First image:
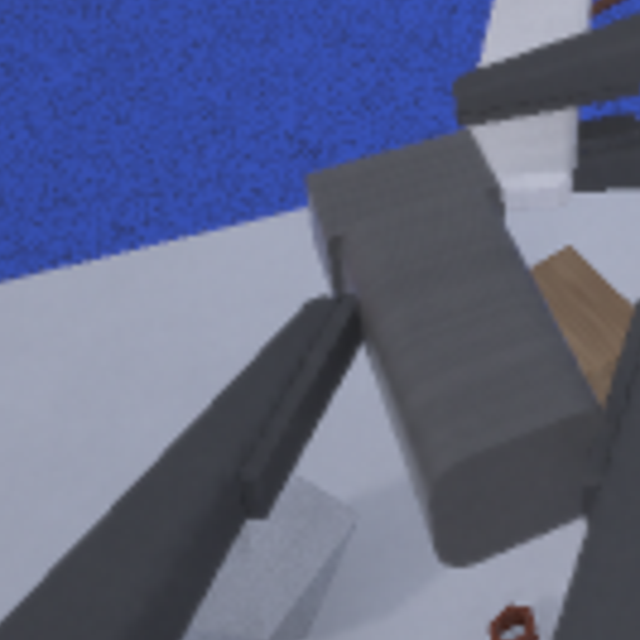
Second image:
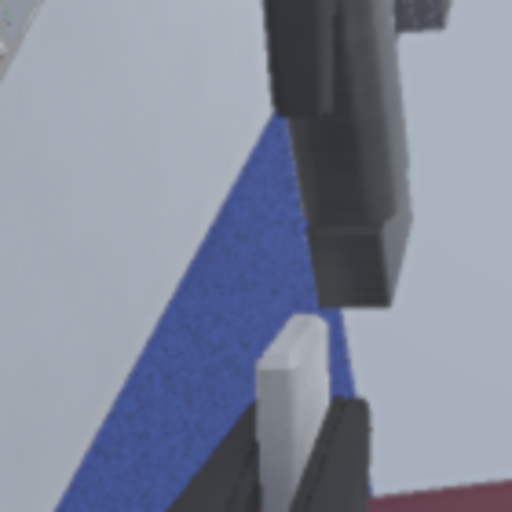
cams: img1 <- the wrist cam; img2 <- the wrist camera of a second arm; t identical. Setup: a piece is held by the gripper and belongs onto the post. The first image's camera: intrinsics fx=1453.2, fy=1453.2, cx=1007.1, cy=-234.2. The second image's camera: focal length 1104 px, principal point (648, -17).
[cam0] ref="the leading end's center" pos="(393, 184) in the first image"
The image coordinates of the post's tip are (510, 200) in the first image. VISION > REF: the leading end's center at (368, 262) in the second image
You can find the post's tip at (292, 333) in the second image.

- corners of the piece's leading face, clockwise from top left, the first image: (303, 173), (470, 126), (477, 194), (313, 244)
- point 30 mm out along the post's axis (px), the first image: (480, 383)
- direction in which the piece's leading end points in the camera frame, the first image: [-0.56, -0.30, 0.77]
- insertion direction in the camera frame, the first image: [-0.21, -0.34, 0.92]
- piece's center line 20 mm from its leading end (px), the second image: (351, 142)
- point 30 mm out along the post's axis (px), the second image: (283, 97)
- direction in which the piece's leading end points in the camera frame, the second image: [-0.02, 0.88, 0.48]
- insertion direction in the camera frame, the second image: [0.00, 0.99, 0.12]
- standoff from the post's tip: 4.6 mm
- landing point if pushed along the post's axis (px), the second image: (369, 295)
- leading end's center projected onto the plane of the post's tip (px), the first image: (400, 160)
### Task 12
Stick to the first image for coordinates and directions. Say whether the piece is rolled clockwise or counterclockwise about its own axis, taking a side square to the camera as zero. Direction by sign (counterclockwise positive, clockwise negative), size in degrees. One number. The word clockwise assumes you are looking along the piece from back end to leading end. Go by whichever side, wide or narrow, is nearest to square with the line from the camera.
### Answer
-12
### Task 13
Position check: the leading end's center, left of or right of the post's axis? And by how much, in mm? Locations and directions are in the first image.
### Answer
13.1 mm left
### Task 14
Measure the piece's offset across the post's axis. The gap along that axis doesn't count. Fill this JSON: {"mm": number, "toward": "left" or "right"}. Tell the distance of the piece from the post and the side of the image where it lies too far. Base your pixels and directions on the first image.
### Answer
{"mm": 13.1, "toward": "left"}
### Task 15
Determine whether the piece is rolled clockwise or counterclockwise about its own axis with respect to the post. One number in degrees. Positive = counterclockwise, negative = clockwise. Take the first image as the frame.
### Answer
1
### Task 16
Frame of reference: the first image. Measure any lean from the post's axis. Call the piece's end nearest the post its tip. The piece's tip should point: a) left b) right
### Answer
b
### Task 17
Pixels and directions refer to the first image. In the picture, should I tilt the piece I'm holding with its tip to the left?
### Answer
No
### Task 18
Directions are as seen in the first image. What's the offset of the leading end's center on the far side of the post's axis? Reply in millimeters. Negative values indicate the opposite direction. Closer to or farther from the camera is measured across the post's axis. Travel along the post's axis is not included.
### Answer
-3.7
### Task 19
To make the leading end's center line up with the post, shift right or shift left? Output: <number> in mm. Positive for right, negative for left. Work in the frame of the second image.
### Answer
-9.7
